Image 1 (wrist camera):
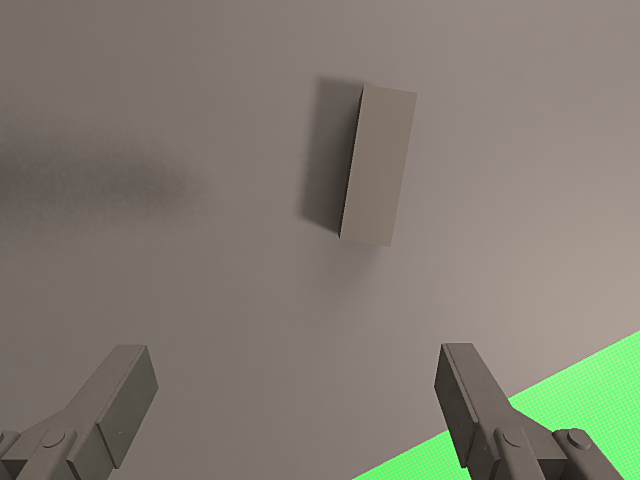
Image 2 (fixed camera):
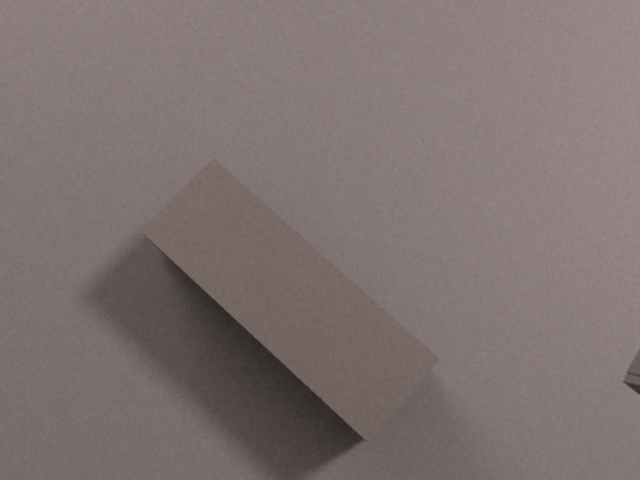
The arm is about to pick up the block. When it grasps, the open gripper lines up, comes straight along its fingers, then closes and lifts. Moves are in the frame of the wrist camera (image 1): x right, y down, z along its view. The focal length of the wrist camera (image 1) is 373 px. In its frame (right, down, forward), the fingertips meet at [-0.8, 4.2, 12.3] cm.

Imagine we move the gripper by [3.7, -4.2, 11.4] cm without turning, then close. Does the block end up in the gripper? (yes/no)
yes

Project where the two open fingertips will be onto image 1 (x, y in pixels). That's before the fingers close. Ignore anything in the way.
[290, 239] and [438, 238]
